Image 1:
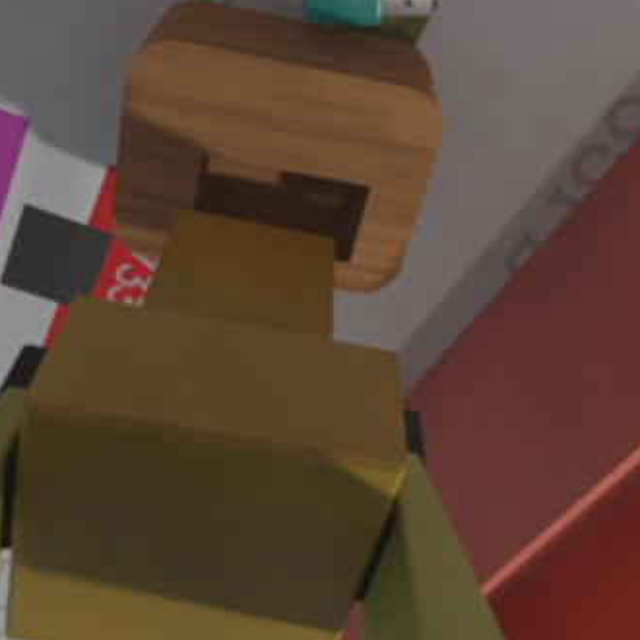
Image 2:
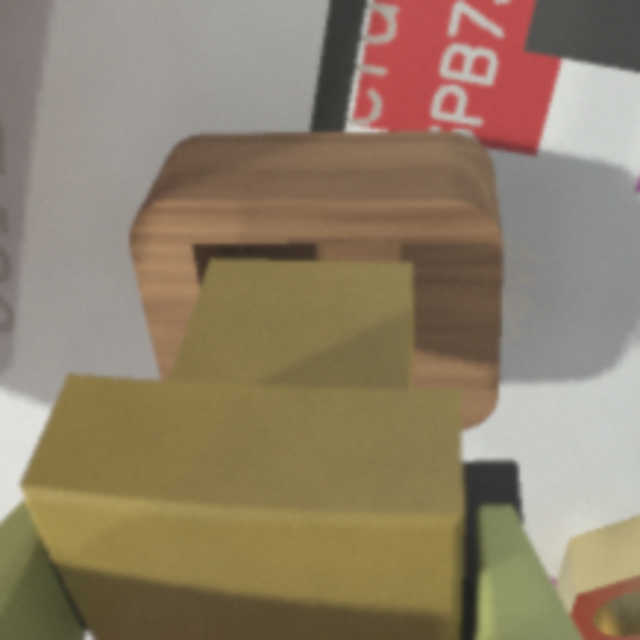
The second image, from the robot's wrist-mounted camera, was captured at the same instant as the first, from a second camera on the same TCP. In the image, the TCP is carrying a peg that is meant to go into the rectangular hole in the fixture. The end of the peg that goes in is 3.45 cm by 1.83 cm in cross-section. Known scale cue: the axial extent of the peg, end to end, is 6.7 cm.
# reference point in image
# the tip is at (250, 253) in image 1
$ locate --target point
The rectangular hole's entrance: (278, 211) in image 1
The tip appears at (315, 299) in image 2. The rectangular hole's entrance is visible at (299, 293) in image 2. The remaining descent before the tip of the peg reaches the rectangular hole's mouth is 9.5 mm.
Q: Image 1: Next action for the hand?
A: Shift the peg 5 mm right and 6 mm towards the camera. Then slide it straight in.
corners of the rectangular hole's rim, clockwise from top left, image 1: (202, 154), (370, 186), (349, 263), (189, 235)
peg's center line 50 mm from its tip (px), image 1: (211, 451)
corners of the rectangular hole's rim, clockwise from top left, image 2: (191, 242), (400, 243), (404, 339), (209, 337)
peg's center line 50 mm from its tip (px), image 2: (276, 525)
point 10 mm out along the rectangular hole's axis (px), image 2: (292, 326)
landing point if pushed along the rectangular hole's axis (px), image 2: (320, 268)
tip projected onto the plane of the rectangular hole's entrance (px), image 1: (255, 227)

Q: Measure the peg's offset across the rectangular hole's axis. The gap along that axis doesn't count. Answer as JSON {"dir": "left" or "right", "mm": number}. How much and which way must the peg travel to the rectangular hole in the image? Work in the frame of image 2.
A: {"dir": "left", "mm": 3}

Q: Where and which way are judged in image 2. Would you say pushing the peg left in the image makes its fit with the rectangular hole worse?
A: No
